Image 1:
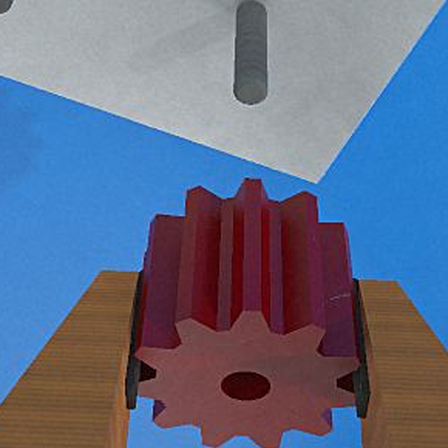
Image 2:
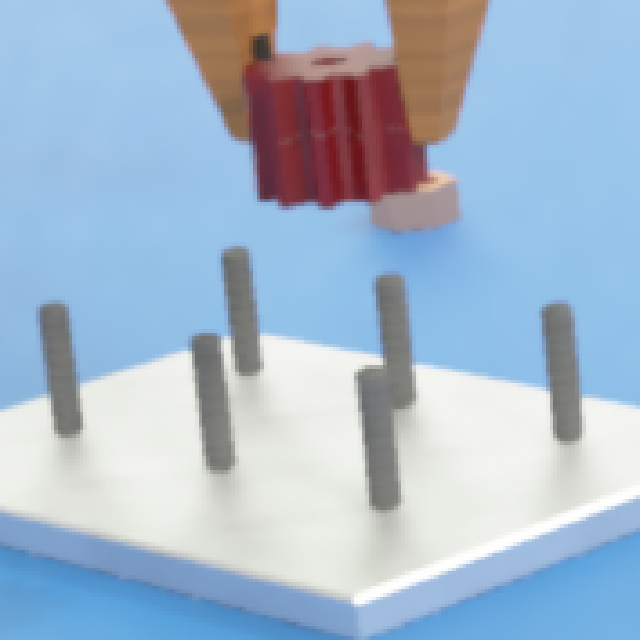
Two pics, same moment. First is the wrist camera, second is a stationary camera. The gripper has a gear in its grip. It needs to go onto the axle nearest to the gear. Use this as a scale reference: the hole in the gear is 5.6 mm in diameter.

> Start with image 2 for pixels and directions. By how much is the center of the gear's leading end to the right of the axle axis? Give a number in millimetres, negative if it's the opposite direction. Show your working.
Leading end at [342, 188], axle at [371, 368]
Gap along the axis ≈ 29.0 mm
Pushed straight on, it lands at [363, 372]
Its miss has a component of 8.0 px to the left
Scale that way ≈ 6.53 px/mm
Offset = 8.0 / 6.53 = 1.2 mm
Answer: -1.2
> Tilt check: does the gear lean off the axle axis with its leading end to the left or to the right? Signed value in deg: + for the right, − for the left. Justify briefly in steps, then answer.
Leading end at [342, 188]
10 mm back along its center line: [335, 123]
If it were straight, that would be at [335, 123]
The difference has a component of 0.0 px to the left
At about 6.68 px/mm, that's 0.0 / 6.68 = 0.0 mm
Its back end leans asin(0.0 / 10) = 0° that way
Answer: 0
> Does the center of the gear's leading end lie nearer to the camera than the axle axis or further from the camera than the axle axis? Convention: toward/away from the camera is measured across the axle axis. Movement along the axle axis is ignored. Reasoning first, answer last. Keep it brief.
Image 2: leading end at [342, 188], axle at [371, 368]
Image 1: leading end at [247, 252], axle at [250, 94]
Let g be the gap along the axis, d the offset away from image 2's camera, and s the offset to the right in image 2
s ≈ -1.2 mm
In image 2 it looks 27.4 mm out along the axis: 0.96 g + 0.26 d = 27.4
In image 1 it looks 20.1 mm out along the axis: 0.63 g - 0.7 d - 0.34 s = 20.1
Solving: g = 29.1 mm, d = -2.0 mm
Answer: nearer
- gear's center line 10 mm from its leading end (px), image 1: [246, 316]
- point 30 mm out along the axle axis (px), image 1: [249, 245]
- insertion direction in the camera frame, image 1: [0.04, -0.60, 0.80]
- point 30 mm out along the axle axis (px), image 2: [349, 177]
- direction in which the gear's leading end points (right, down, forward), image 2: [0.09, 0.94, 0.33]
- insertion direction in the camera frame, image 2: [0.09, 0.94, 0.33]
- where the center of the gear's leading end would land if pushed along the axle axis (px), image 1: [249, 106]
